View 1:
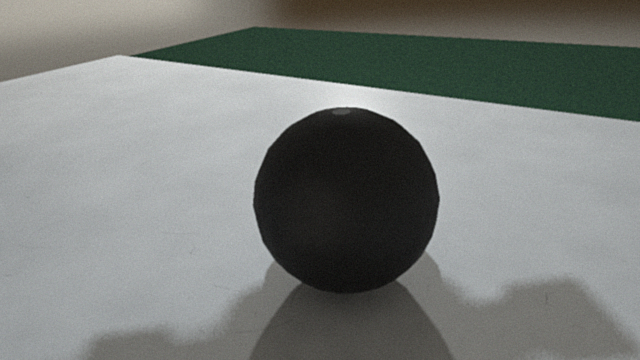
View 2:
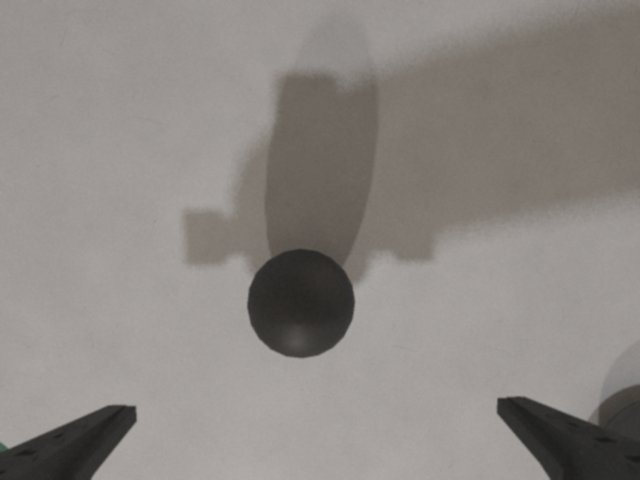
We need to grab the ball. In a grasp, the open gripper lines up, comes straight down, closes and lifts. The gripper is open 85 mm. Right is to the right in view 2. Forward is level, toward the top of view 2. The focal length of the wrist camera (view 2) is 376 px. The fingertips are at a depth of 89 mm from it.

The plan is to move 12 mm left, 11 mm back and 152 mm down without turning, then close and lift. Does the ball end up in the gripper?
Yes.
